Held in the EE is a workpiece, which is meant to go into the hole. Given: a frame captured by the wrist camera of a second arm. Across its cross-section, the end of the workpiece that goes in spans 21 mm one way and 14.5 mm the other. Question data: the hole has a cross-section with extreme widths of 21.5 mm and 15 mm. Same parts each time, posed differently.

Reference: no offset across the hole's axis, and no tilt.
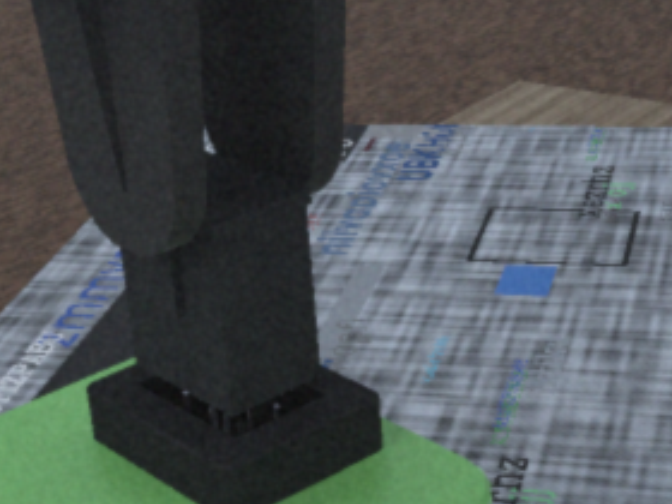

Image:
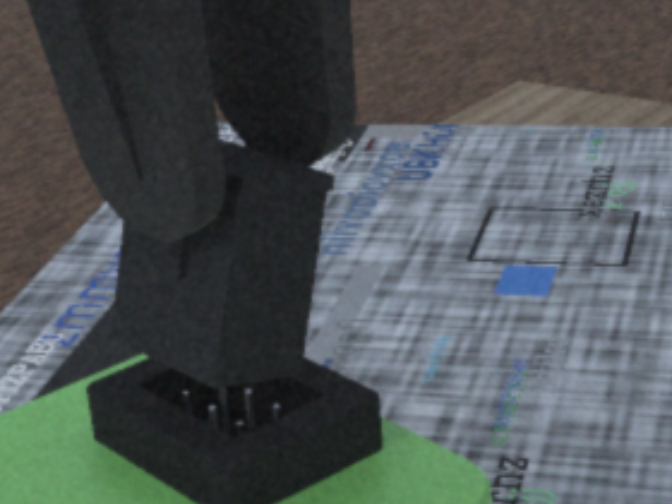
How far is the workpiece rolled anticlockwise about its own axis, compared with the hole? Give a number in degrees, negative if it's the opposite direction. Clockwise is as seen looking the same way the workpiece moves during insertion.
+2.8
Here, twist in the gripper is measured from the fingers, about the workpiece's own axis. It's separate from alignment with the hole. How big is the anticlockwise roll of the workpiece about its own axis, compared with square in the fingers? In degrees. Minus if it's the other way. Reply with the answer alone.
-0.1
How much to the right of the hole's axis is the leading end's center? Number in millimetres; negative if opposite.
-2.7
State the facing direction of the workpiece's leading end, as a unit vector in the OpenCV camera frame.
[-0.12, 0.95, 0.28]

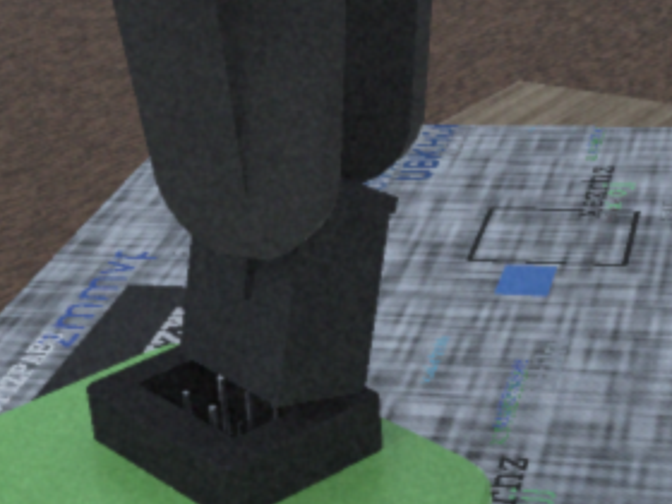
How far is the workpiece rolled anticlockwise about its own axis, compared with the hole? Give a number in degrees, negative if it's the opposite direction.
-0.3
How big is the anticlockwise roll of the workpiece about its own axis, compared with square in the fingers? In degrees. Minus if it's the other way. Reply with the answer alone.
-24.1
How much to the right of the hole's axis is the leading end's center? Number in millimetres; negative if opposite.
+5.6
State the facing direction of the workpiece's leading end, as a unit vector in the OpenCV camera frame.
[-0.11, 0.94, 0.32]
